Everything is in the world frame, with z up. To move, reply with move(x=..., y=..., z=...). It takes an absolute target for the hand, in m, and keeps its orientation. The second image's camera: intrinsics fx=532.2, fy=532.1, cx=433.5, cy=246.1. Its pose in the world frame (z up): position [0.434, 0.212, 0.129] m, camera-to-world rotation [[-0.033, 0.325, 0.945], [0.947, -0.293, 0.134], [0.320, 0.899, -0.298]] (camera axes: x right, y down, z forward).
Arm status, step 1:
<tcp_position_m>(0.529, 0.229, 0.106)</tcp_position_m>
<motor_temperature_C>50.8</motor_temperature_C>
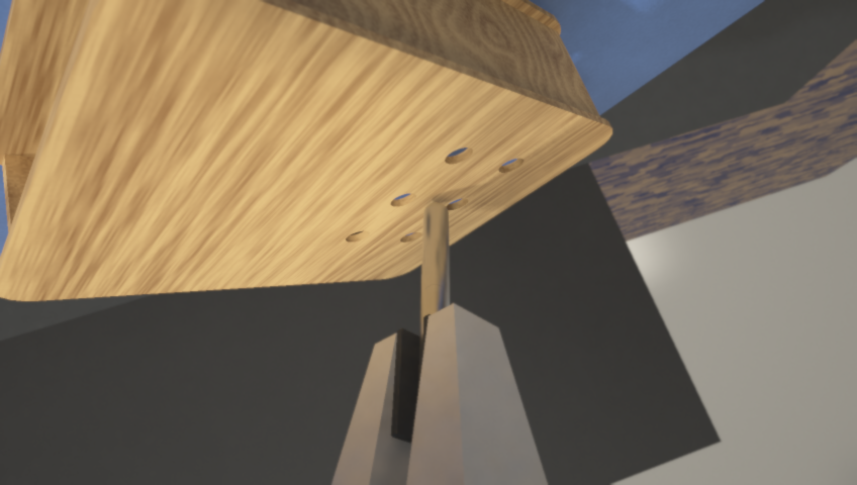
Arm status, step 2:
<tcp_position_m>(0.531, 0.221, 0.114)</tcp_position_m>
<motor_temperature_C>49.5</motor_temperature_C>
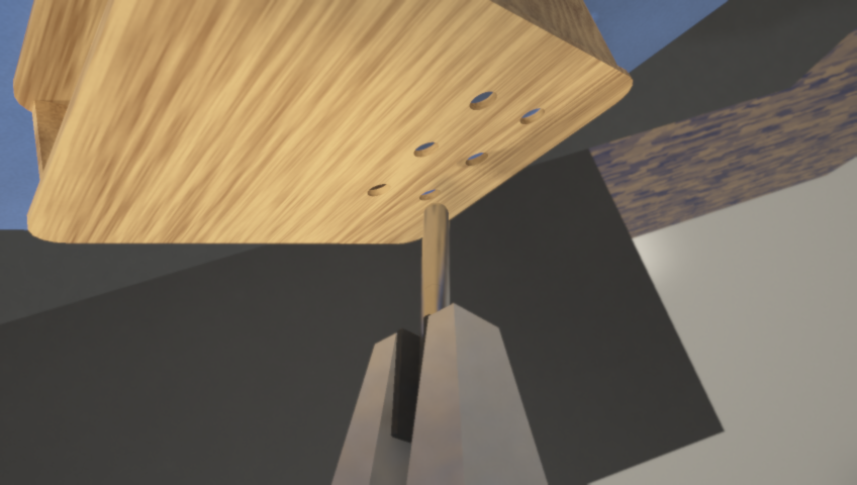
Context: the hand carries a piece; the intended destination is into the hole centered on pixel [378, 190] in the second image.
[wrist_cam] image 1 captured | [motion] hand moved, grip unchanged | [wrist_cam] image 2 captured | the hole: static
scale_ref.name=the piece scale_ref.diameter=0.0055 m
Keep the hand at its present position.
move(x=0.531, y=0.221, z=0.114)

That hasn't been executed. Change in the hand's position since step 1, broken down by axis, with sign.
(0.002, -0.008, 0.008)

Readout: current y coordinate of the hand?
0.221 m
